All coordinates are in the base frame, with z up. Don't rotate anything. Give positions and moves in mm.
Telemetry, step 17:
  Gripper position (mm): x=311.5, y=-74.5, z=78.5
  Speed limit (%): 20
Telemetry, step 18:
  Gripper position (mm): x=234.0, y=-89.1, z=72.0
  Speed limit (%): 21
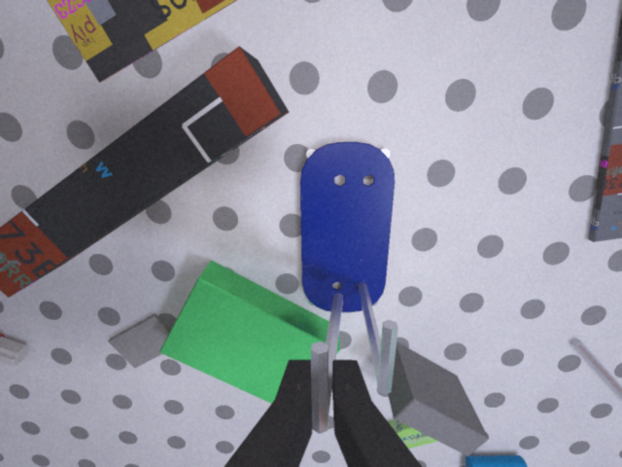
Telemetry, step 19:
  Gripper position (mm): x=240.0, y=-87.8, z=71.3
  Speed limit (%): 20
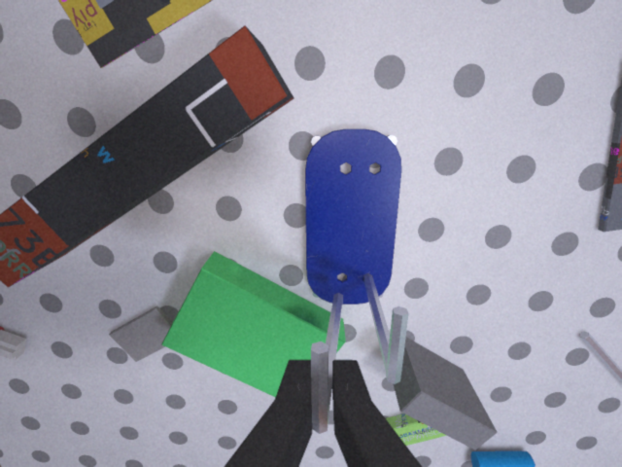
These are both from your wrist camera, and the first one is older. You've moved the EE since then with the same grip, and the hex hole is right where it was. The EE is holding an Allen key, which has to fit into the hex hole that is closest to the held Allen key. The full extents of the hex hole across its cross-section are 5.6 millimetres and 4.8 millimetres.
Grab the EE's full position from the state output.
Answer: x=240.0, y=-87.8, z=71.3

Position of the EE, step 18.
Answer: x=234.0, y=-89.1, z=72.0
